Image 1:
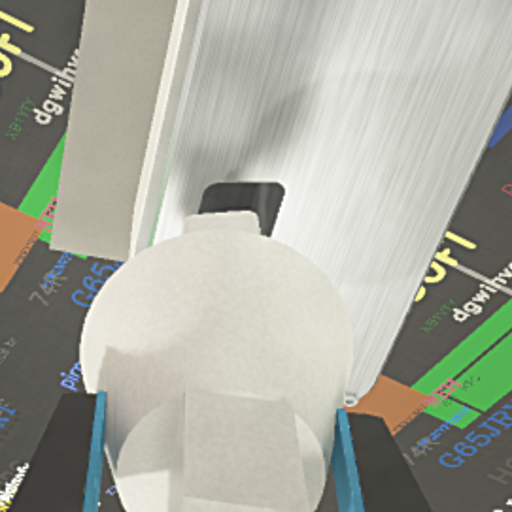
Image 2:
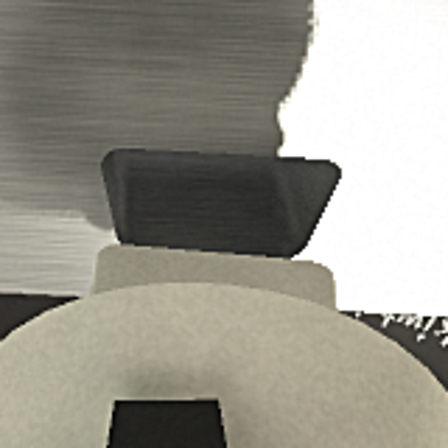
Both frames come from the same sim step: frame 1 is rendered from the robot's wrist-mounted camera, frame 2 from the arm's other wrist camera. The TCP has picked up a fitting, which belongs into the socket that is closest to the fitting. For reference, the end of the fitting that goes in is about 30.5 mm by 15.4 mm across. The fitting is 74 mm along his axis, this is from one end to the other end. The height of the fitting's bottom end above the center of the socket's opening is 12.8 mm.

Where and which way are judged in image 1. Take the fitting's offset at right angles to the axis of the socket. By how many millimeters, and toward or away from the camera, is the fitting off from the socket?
3 mm toward the camera.
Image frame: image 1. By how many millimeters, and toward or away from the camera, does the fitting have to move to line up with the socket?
3 mm away from the camera.
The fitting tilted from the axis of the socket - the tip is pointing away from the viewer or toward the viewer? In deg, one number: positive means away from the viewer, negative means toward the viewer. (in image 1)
6
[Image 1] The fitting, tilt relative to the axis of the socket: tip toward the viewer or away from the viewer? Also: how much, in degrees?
6° away
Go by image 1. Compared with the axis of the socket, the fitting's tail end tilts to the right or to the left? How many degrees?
1° right
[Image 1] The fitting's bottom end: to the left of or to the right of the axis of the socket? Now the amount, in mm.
5 mm left
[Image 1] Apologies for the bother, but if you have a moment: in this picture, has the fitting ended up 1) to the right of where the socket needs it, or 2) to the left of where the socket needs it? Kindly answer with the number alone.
2
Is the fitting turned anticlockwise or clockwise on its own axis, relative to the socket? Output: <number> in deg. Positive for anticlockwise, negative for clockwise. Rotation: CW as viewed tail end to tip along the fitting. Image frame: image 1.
3
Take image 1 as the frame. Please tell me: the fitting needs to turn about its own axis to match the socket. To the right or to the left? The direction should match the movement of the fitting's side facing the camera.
Right
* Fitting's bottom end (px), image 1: (210, 263)
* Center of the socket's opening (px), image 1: (232, 232)
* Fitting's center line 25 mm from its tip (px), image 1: (213, 345)
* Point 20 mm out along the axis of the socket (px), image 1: (235, 297)
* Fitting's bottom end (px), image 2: (211, 297)
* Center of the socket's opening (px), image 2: (216, 206)
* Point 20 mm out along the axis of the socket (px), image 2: (232, 301)
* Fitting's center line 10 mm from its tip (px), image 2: (210, 348)
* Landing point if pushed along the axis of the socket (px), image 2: (202, 237)
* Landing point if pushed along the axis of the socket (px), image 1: (210, 223)
